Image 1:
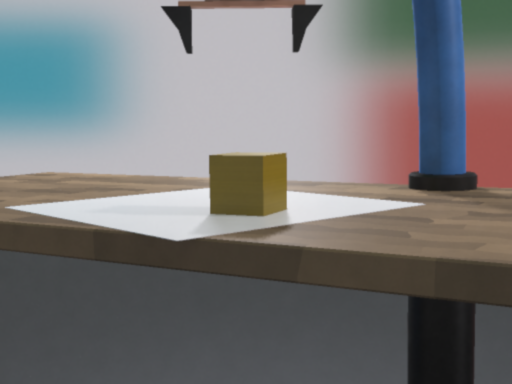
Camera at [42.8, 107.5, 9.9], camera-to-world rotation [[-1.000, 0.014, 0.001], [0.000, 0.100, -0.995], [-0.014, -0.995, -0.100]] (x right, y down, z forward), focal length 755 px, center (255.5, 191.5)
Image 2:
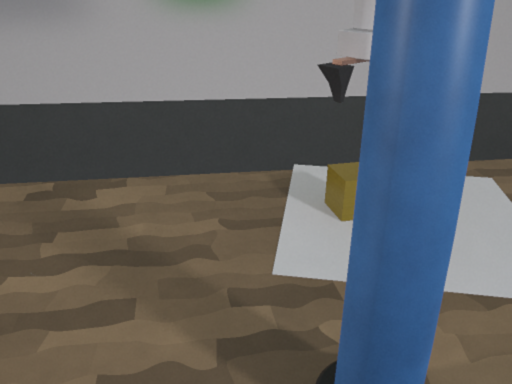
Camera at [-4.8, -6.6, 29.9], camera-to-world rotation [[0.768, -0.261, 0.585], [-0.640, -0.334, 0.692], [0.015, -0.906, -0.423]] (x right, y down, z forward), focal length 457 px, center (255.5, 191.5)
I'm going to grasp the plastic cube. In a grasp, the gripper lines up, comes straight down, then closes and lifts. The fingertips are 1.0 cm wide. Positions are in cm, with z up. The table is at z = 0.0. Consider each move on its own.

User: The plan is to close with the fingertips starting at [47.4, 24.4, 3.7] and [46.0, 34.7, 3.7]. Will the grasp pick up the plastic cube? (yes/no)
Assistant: no

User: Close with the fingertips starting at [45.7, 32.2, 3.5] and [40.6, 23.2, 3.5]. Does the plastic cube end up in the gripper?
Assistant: Yes

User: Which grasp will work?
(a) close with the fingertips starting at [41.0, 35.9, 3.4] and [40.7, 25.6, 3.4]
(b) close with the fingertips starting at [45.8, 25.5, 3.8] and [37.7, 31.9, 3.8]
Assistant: (b)

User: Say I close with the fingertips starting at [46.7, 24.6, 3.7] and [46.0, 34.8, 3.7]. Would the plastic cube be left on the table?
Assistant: Yes.

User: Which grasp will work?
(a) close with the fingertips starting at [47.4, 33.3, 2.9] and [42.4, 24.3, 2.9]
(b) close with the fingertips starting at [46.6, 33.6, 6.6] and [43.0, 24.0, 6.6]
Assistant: (a)

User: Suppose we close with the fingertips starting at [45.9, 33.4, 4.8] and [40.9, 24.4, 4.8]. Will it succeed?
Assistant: Yes.
